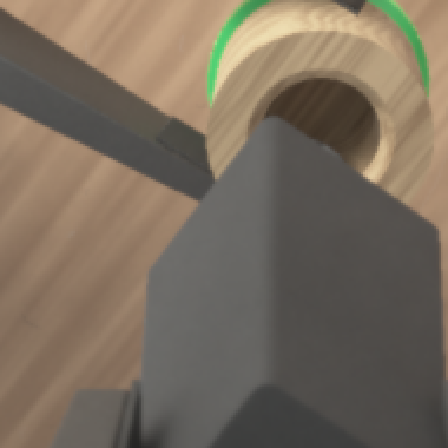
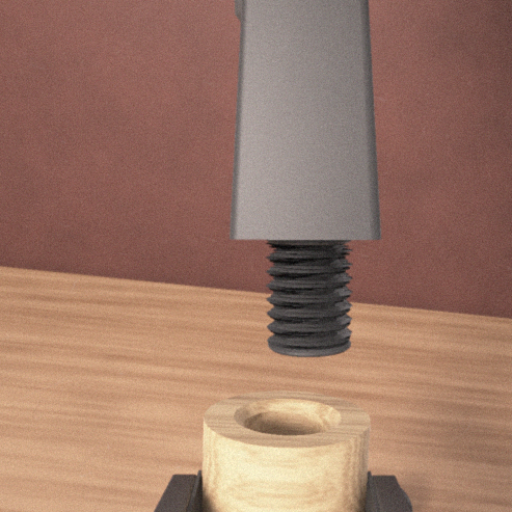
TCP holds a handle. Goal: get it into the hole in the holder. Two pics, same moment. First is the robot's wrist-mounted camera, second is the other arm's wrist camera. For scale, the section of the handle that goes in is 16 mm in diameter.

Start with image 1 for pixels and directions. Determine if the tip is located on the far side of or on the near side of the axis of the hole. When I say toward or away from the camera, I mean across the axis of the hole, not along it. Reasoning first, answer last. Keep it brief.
Image 1: tip at (294,193), hole at (321,139)
Image 2: tip at (309,346), hole at (287,415)
Let g be the gap along the axis, d the offset away from image 1's camera, and s the offset to the right in image 1
s ≈ -3.5 mm
In image 1 it looks 6.7 mm out along the axis: 0.36 g + 0.93 d + 0.02 s = 6.7
In image 2 it looks 12.5 mm out along the axis: 0.94 g + 0.18 d + 0.28 s = 12.5
Solving: g = 14.0 mm, d = 1.9 mm
Answer: far side

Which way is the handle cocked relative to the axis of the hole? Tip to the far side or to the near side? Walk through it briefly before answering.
If it were straight, the handle would be seen about 23° from end-on
It's seen about 20° from end-on
Its tail end leans 23 - 20 = 3° to the near side, so its tip points to the far side
Answer: far side

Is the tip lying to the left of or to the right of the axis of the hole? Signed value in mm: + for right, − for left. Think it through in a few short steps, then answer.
Tip at (294,193), hole at (321,139)
Gap along the axis ≈ 13.9 mm
Pushed straight in, it lands at (295,153)
Its miss has a component of 25.5 px left
Scale that way ≈ 7.24 px/mm
Offset = 25.5 / 7.24 = 3.5 mm
Answer: -3.5
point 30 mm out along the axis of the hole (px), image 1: (324,231)
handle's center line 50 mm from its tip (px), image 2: (308,66)
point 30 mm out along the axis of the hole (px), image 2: (293,258)
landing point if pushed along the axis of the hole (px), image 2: (306,419)

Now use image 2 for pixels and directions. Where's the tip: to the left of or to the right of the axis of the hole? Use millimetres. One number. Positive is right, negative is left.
3.6

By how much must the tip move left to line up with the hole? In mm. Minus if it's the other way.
3.6

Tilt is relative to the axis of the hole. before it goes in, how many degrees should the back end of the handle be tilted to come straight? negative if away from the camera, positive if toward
-2°
